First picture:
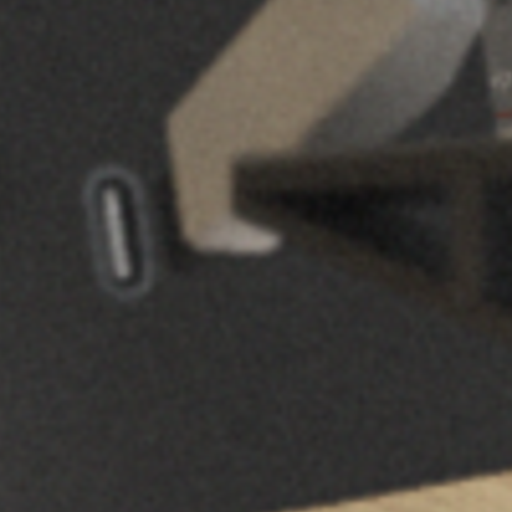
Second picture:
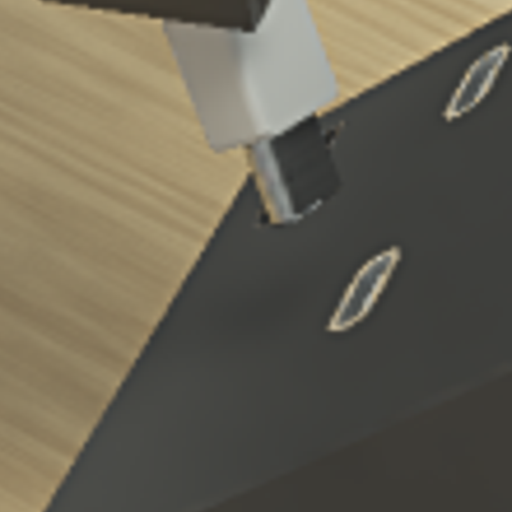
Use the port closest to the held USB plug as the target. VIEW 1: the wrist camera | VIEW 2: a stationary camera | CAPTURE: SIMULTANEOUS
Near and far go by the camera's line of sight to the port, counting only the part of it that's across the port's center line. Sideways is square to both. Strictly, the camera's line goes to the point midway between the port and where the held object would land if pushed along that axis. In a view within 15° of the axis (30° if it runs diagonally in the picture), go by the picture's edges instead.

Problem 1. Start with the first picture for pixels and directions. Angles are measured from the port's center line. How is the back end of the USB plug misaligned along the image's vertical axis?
Tilted up
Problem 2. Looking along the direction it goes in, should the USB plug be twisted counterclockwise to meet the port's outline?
Yes.
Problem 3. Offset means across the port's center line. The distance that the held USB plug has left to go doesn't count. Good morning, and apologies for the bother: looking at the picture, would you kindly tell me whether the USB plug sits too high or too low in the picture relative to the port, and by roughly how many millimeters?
Too low, by 2 mm
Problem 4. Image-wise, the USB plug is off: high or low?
Low
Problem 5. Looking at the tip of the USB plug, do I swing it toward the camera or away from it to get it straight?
Away
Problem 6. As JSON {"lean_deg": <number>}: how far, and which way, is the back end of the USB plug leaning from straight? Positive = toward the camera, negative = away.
{"lean_deg": -16}
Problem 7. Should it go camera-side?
Yes.
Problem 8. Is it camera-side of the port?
No.
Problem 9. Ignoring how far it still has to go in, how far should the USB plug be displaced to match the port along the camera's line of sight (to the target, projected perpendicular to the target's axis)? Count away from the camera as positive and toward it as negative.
-1 mm
